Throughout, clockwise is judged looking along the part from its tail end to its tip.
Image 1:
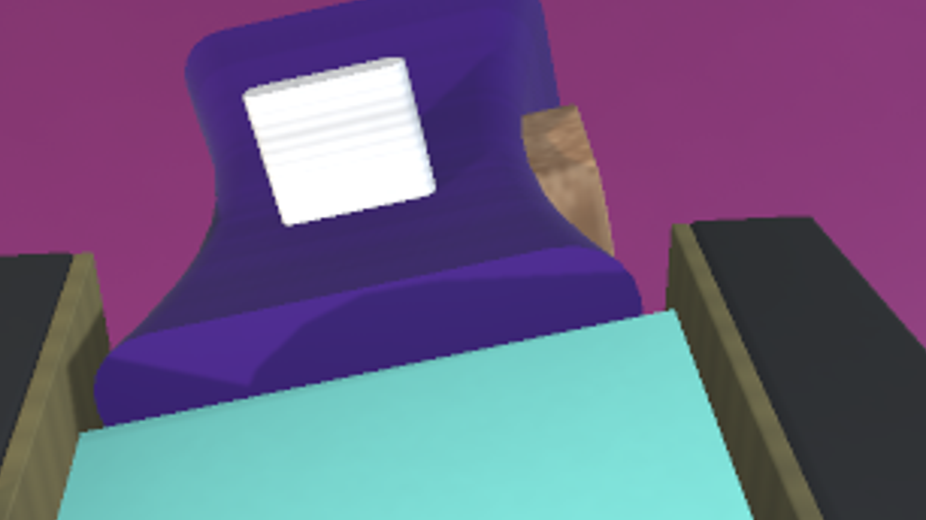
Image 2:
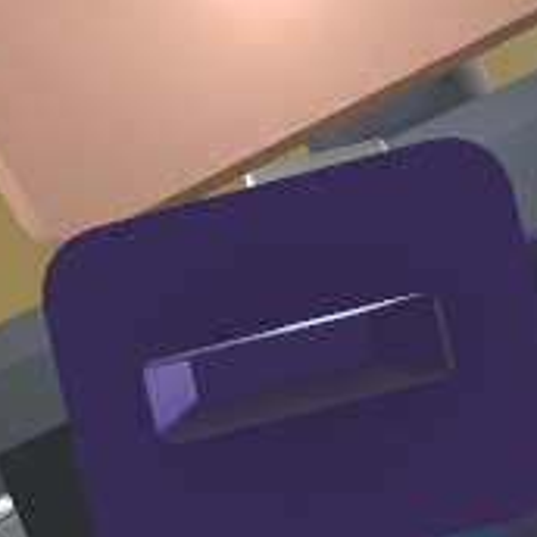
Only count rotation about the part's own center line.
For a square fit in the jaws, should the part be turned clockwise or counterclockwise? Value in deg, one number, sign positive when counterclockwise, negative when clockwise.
-11
